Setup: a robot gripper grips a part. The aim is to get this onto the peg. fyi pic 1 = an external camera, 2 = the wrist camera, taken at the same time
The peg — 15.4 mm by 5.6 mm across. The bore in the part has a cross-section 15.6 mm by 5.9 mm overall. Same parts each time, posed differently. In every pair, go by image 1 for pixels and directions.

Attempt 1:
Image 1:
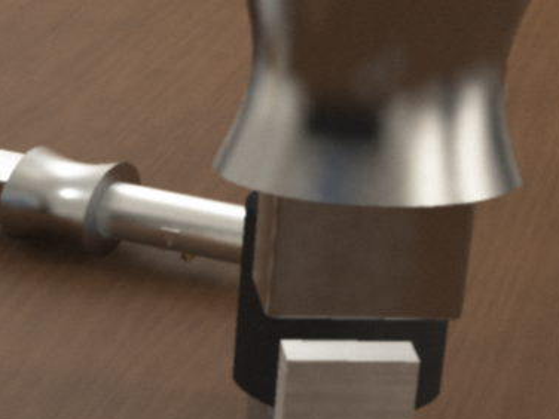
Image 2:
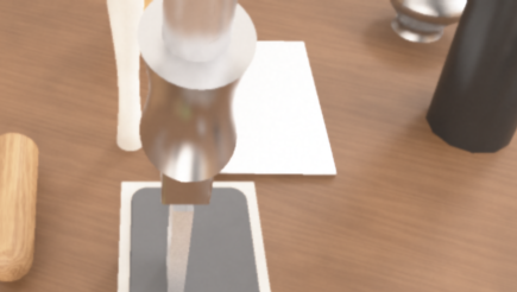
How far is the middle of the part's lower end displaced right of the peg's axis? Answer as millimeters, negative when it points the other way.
0.0
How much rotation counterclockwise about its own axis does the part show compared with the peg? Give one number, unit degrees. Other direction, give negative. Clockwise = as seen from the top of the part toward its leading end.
0
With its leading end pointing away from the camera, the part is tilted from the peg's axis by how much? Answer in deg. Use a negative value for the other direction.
0
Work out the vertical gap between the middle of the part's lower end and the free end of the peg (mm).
6.6

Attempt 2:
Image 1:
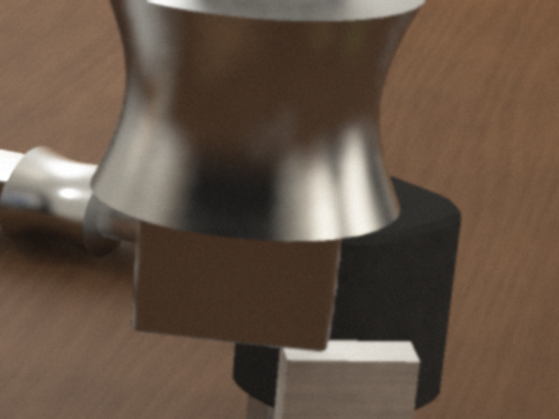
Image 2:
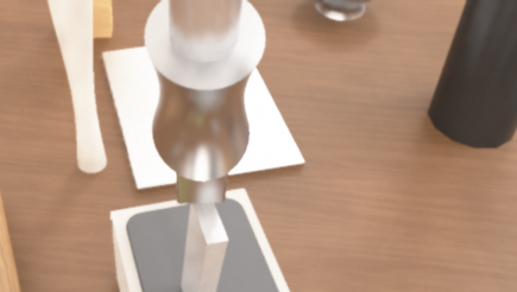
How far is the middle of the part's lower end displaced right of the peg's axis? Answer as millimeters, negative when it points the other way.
-13.7
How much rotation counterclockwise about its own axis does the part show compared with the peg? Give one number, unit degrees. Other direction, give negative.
-13
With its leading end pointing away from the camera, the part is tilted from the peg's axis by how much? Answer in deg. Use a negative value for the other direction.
+4
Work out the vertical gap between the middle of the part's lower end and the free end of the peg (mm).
3.6
